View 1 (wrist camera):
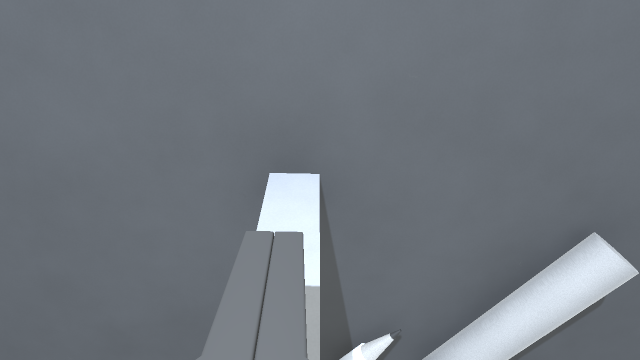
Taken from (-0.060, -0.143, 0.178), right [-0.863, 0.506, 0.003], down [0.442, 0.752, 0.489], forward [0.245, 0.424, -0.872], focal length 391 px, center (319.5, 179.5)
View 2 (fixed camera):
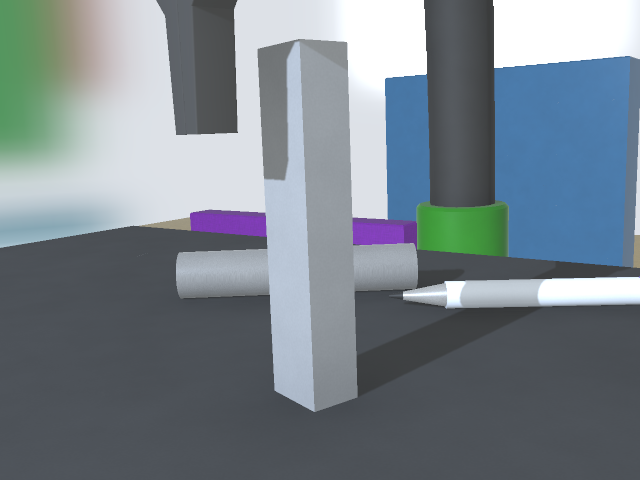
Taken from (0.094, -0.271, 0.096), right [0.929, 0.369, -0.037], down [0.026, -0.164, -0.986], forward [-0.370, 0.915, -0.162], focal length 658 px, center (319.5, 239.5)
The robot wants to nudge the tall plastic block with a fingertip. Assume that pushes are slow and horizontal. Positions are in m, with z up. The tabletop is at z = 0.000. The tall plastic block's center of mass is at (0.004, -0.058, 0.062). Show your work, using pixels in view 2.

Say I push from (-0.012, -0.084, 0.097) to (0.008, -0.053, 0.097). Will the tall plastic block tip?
Center of mass: (308, 227)
Path: (228, 131) to (320, 128)
The push is 0.097 m up, and the edge of the base is 0.010 m past the center of mass.
Tipping takes table friction over about 0.1, and most tables have more.
Answer: Yes
